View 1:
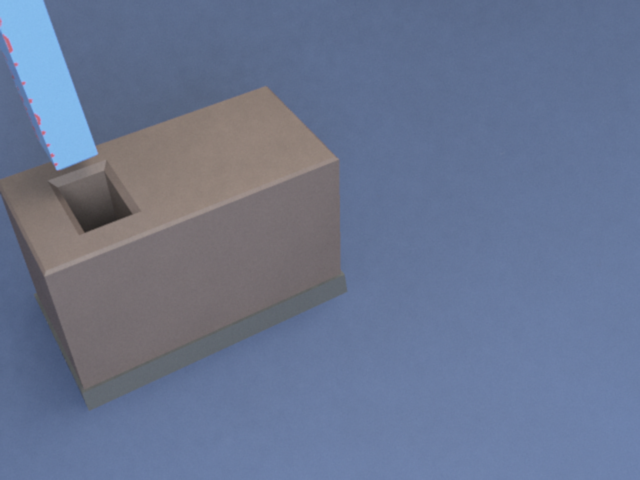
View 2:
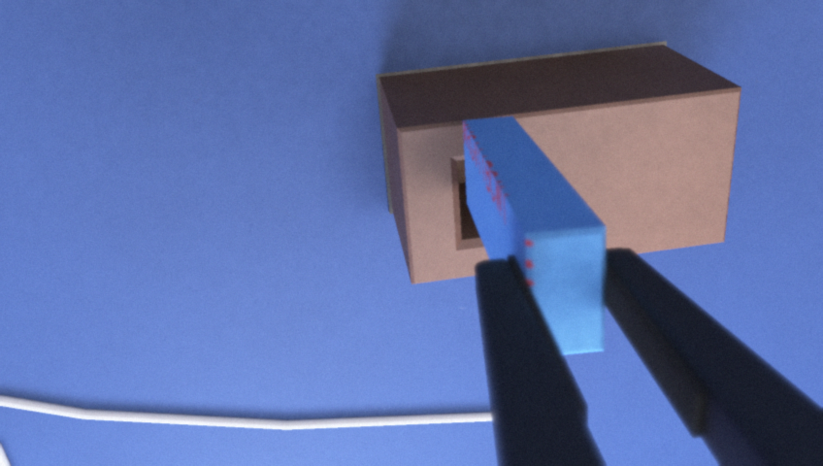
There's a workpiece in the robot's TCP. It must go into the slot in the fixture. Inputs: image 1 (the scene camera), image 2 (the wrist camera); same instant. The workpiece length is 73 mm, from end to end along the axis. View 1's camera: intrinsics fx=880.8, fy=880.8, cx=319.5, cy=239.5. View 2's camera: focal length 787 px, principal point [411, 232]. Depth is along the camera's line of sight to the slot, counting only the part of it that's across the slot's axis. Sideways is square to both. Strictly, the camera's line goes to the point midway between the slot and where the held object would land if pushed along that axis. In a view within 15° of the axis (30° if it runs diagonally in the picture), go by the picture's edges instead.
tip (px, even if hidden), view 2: [488, 159]
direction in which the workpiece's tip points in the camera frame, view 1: [0.13, 0.75, 0.65]

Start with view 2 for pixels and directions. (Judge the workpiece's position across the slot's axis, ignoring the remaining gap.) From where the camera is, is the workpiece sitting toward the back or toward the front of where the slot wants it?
front

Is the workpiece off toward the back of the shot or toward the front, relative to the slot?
Toward the front
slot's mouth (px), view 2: [487, 200]
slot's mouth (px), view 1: [93, 195]
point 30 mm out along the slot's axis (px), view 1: [67, 100]
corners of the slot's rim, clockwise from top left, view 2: [458, 163], [512, 156], [514, 236], [462, 243]
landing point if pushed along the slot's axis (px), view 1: [73, 168]
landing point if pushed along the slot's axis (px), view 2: [482, 148]

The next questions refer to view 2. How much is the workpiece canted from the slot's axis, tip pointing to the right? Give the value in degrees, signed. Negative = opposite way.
1
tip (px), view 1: [67, 147]
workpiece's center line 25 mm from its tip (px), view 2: [508, 193]
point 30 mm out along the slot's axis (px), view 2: [517, 258]
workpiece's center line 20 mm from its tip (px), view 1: [42, 82]

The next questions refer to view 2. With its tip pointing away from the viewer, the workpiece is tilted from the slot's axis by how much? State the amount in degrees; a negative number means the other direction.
7

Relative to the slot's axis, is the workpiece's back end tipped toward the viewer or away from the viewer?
toward

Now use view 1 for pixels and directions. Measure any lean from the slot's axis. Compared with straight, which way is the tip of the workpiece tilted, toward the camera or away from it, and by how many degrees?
Toward the camera, 5°

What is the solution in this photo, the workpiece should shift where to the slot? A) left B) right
B

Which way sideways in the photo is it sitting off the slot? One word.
left
